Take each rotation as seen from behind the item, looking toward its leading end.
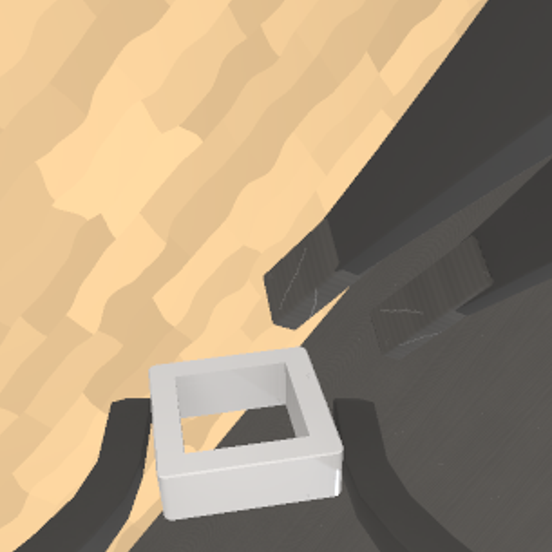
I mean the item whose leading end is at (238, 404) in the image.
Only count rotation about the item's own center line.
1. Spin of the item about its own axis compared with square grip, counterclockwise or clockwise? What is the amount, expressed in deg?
clockwise, 9°

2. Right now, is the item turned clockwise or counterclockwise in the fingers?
clockwise
